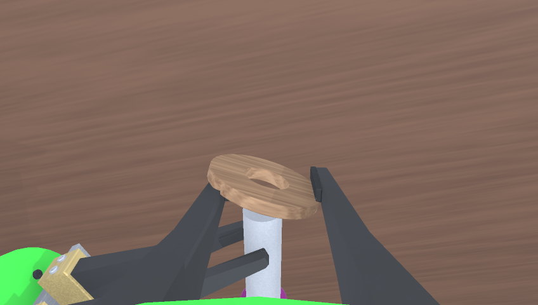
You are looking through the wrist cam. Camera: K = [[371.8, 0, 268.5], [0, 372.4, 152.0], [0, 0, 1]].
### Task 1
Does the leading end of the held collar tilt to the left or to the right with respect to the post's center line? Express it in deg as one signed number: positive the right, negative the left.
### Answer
-18
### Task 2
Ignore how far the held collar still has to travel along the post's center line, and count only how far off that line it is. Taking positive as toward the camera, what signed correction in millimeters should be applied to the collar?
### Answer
-11 mm
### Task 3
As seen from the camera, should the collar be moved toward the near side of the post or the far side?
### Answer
far
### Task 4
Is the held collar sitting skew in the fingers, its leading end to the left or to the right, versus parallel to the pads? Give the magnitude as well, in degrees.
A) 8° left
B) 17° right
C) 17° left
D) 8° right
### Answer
C
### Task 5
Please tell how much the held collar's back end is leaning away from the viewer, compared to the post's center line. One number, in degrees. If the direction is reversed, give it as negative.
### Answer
+10
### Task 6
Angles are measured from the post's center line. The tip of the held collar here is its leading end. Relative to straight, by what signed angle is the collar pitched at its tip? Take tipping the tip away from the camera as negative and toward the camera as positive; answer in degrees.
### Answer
+10°
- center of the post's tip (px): (262, 209)
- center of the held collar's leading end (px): (262, 189)
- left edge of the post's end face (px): (242, 209)
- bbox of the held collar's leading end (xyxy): [207, 164, 317, 219]
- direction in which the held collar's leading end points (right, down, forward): [-0.30, 0.91, 0.28]
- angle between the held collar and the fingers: 91°
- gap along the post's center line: 17 mm
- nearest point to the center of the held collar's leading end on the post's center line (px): (262, 174)
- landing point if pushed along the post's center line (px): (263, 225)
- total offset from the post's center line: 11 mm
